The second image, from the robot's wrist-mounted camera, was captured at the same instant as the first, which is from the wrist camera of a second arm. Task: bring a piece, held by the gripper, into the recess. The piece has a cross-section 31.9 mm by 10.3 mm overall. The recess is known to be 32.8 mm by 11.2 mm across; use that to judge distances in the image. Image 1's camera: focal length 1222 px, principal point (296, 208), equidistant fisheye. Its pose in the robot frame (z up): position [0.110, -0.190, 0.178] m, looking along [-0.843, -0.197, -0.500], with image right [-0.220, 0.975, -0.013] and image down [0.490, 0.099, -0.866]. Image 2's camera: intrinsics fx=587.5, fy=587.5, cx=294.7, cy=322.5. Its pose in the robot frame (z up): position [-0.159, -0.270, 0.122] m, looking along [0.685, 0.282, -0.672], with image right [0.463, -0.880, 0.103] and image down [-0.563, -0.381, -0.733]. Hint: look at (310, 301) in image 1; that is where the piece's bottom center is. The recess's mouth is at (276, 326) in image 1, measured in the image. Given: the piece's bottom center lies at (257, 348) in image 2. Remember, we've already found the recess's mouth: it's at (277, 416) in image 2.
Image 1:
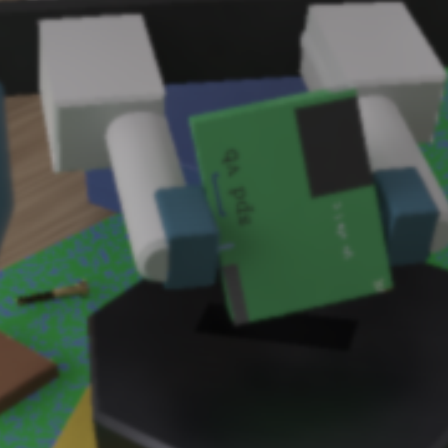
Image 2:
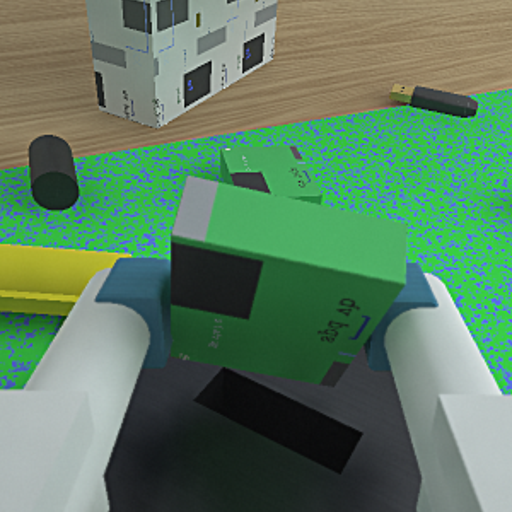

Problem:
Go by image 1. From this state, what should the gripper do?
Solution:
Swing the piece's back end 9.9° right and 18.7° toward the camera, pivoting on its bottom. Turn it 23.6° clockwise, as seen from its back end. Shift the piece 6.9 mm left and 6.5 mm away from the camera. Then guide it straight in.
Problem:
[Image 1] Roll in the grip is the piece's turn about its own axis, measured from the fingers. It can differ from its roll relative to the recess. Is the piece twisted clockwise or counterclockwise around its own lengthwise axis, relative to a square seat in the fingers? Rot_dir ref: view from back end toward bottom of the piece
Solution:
clockwise
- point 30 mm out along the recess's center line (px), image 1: (273, 201)
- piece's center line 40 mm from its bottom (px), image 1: (271, 104)
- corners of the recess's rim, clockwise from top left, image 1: (208, 302), (358, 320), (349, 351), (193, 332)
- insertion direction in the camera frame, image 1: [0.01, 0.87, 0.50]
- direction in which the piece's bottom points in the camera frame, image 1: [0.19, 0.96, 0.19]
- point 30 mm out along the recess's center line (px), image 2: (292, 302)
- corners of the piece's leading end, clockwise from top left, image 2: (182, 309), (338, 340), (333, 387), (170, 357)
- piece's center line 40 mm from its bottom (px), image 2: (294, 230)
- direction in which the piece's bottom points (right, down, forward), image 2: [-0.18, 0.44, 0.88]
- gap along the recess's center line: 10.7 mm
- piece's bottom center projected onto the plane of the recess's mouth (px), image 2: (254, 384)
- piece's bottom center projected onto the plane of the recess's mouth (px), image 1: (310, 344)
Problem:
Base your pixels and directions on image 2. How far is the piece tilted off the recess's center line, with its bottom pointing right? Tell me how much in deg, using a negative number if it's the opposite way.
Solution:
-6.0
